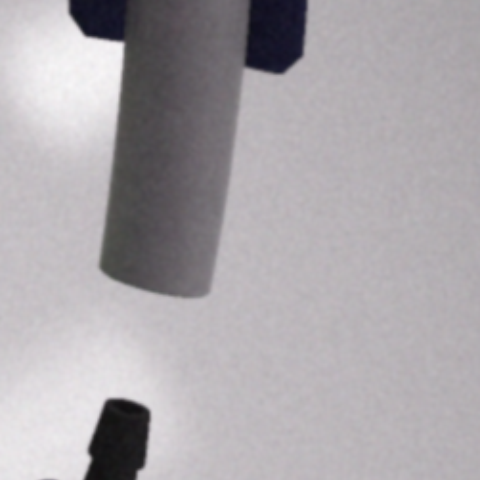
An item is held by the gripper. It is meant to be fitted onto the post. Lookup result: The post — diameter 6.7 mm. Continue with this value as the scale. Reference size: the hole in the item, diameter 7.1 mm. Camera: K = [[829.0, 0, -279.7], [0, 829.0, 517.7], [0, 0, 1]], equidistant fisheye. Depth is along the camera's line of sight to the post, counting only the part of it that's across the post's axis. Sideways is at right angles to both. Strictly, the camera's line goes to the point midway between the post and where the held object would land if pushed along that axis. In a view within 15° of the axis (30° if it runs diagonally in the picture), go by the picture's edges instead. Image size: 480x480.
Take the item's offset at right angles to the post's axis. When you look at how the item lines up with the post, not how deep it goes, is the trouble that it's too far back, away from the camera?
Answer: No
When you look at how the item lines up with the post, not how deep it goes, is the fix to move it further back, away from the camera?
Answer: Yes
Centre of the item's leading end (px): x=154, y=280
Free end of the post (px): x=127, y=407
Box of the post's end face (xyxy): [104, 397, 151, 418]
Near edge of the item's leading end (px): x=152, y=293
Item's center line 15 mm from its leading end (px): x=176, y=123
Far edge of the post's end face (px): x=129, y=399
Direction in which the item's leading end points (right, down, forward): [0.00, 0.85, 0.52]
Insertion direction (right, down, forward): [0.00, 0.85, 0.52]
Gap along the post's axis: 14.4 mm
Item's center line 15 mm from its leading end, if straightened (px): x=176, y=123
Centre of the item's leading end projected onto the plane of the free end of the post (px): x=126, y=420
